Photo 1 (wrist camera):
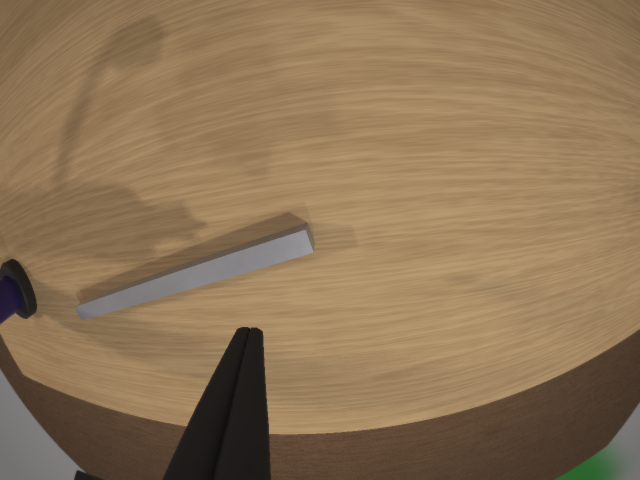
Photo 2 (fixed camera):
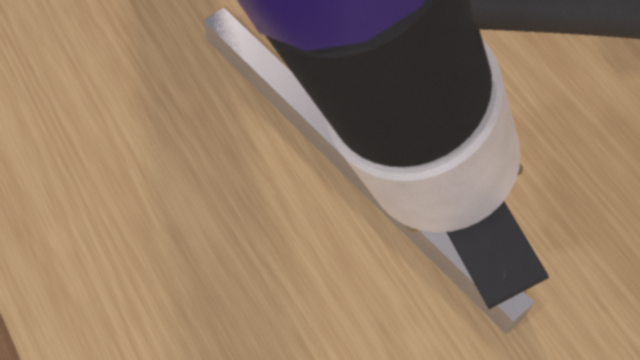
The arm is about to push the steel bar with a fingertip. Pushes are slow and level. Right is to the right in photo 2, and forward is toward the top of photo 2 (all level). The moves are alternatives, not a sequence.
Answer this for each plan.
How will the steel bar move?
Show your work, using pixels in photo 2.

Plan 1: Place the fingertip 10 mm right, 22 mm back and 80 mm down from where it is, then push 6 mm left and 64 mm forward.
Center of mass: (352, 157)
Path: (478, 336) to (458, 229)
Looking along the push, its line passes 56 mm right of the center of mass.
Pushing on the right turns it counterclockwise.
Answer: It slides, and turns counterclockwise by about 10° (seen from above).

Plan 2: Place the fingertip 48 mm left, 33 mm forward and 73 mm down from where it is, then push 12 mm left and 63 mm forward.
Center of mass: (352, 157)
Path: (369, 238) to (346, 143)
Looking along the push, its line passes 2 mm left of the center of mass.
That leaves almost no lever to turn it.
Answer: It slides along with almost no turn.

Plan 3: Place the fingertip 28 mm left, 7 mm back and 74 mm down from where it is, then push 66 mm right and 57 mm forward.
Center of mass: (352, 157)
Path: (408, 305) to (517, 211)
Looking along the push, its line passes 90 mm right of the center of mass.
Pushing on the right turns it counterclockwise.
Answer: It slides, and turns counterclockwise by about 20° (seen from above).

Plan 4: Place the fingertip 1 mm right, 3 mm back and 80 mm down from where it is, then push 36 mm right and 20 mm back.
Center of mass: (352, 157)
Path: (458, 303) to (528, 338)
Looking along the push, its line passes 52 mm right of the center of mass.
The fingertip meets that side 70° from head-on, so it slides along it, and the force ends up near the center of mass.
Answer: It slides along with almost no turn.

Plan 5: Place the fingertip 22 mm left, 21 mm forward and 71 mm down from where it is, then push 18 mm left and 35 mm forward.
Center of mass: (352, 157)
Path: (417, 257) to (382, 201)
Looking along the push, its line passes 1 mm left of the center of mass.
That leaves almost no lever to turn it.
Answer: It slides along with almost no turn.
